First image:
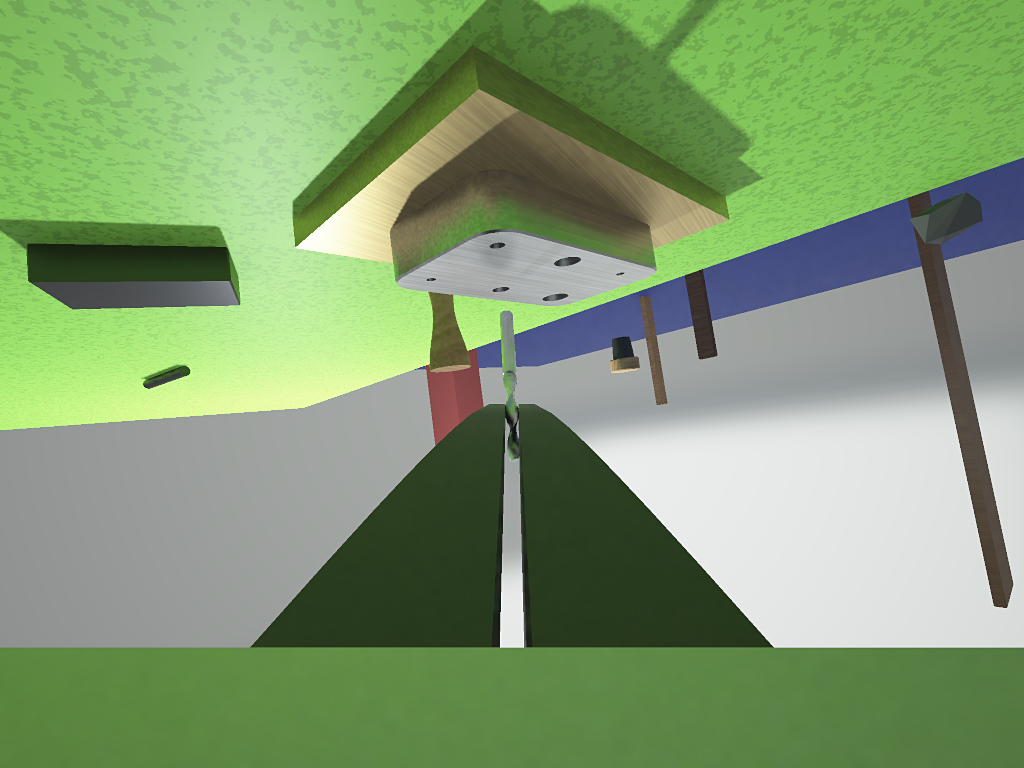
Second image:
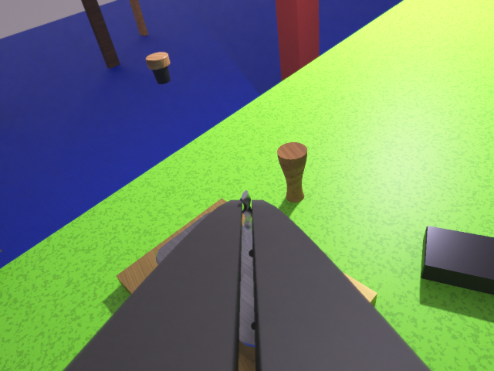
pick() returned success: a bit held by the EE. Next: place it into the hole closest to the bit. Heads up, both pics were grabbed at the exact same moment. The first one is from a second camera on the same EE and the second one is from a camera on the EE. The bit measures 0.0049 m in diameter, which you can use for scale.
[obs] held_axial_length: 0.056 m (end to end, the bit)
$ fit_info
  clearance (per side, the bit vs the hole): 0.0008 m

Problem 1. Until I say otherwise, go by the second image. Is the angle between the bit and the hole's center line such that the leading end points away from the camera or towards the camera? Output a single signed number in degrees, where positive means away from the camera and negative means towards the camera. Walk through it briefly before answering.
If it were straight, the bit would be seen about 42° from end-on
It's seen about 22° from end-on
Its rear end leans 42 - 22 = 20° towards the camera, so its leading end points away from the camera
=> 20
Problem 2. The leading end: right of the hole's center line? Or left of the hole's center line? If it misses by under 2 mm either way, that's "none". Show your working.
Leading end at [250, 243], hole at [254, 252]
Gap along the axis ≈ 9.4 mm
Pushed straight in, it lands at [252, 254]
Its miss has a component of 1.4 px left
Scale that way ≈ 1.71 px/mm
Offset = 1.4 / 1.71 = 0.8 mm
=> none
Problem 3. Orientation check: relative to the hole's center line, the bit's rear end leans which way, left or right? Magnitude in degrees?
right, 1 degree
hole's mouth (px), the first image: [500, 289]
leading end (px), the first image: [506, 313]
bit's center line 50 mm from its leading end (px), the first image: [514, 441]
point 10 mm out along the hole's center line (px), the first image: [504, 315]
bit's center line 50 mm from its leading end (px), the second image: [245, 201]
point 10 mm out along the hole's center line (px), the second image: [251, 241]
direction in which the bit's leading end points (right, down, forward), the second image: [0.06, 0.51, 0.86]
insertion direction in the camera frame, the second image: [0.13, 0.76, 0.63]
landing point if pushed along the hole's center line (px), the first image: [502, 288]
